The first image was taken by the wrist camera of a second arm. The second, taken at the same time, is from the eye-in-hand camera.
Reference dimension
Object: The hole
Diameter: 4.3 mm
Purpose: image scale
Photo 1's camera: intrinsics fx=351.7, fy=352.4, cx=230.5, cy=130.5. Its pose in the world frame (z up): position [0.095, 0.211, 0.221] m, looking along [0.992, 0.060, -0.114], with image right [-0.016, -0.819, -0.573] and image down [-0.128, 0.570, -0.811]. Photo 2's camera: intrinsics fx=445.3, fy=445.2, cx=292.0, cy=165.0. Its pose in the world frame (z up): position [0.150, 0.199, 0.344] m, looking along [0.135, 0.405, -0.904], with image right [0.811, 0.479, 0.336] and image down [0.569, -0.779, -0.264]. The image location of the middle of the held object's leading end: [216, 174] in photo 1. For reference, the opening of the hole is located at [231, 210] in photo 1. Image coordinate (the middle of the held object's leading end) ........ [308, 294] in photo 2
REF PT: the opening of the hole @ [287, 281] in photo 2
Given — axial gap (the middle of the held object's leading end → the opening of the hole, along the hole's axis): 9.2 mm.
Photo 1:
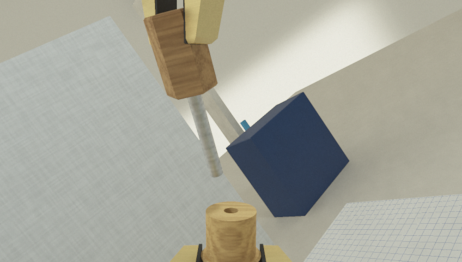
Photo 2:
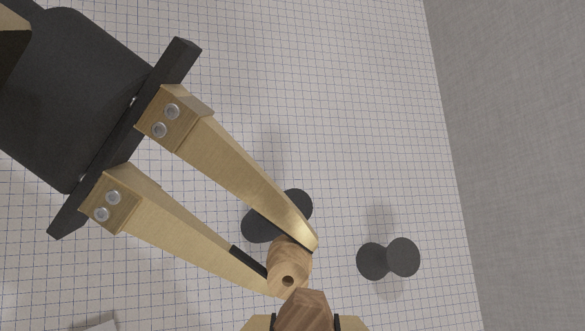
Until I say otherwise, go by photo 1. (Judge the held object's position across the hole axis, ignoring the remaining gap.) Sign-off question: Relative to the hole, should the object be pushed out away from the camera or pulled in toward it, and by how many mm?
In toward the camera, 6 mm
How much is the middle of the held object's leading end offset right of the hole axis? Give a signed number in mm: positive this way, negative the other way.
-4
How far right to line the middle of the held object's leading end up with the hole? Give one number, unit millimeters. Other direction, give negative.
4
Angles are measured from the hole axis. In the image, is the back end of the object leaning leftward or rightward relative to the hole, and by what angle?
Leftward, 14°
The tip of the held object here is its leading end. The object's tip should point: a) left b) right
a
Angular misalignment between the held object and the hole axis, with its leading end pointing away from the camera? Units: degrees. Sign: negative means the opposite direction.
12
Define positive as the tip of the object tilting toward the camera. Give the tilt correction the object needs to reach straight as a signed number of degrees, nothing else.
12
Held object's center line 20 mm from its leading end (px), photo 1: [199, 114]
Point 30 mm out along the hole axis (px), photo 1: [231, 108]
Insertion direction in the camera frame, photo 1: [0.00, 0.99, 0.16]
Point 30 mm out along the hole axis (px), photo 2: [283, 329]
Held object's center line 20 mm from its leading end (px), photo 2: [307, 306]
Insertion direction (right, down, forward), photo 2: [0.03, -0.21, 0.98]
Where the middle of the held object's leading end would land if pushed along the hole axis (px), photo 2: [308, 281]
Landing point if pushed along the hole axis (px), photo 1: [216, 203]
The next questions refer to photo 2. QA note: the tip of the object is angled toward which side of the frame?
Right
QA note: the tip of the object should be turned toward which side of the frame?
Left
